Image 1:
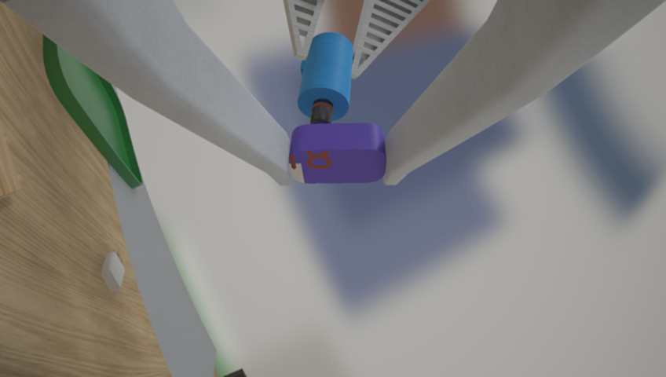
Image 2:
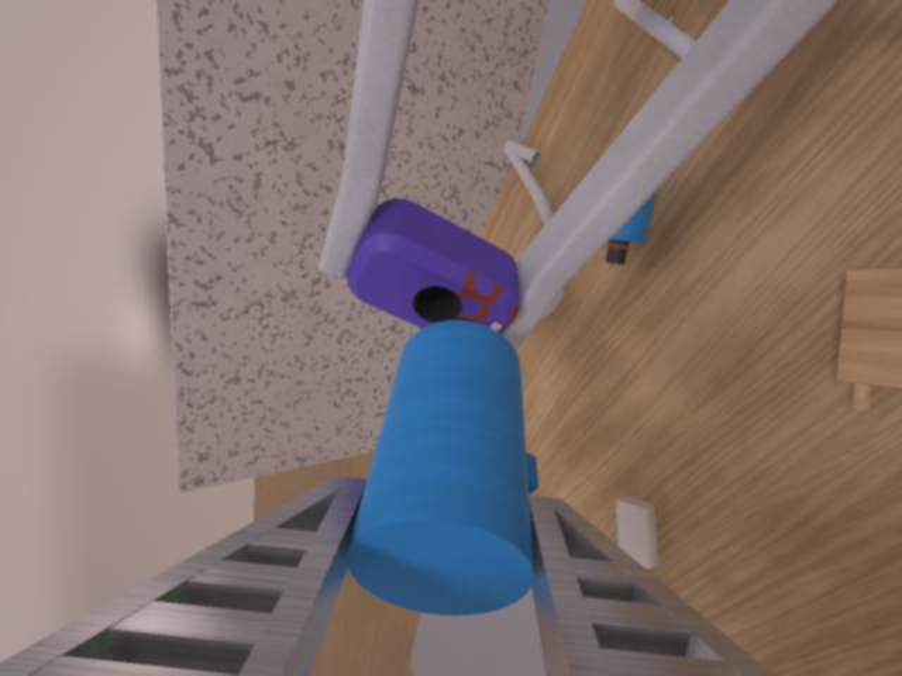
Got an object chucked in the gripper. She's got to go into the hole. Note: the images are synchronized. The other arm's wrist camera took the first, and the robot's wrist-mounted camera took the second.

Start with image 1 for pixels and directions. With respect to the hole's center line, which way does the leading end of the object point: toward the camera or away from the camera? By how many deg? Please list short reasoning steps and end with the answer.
Leading end at (320, 125)
30 mm back along its center line: (327, 75)
If it were straight, that would be at (322, 81)
The difference has a component of 6.9 px toward the camera
At about 1.66 px/mm, that's 6.9 / 1.66 = 4.2 mm
Its back end leans asin(4.2 / 30) = 8° that way, so its leading end points away from the camera
Answer: 8 deg away
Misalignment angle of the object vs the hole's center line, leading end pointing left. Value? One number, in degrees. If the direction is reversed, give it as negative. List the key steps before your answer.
Leading end at (320, 125)
30 mm back along its center line: (327, 75)
If it were straight, that would be at (322, 81)
The difference has a component of 4.0 px right
At about 2.12 px/mm, that's 4.0 / 2.12 = 1.9 mm
Its back end leans asin(1.9 / 30) = 4° that way, so its leading end points left
Answer: 4
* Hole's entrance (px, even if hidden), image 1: (335, 136)
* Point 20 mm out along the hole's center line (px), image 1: (335, 104)
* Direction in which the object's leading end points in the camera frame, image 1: [-0.08, 0.88, -0.46]
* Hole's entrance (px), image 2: (437, 305)
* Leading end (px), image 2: (463, 335)
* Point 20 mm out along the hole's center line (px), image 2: (426, 378)
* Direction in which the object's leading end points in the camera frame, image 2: [0.08, -0.60, 0.80]
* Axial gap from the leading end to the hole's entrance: 6.2 mm
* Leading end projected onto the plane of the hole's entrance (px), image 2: (464, 315)
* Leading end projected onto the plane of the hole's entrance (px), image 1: (319, 135)
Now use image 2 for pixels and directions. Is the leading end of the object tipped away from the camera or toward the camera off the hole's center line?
Away
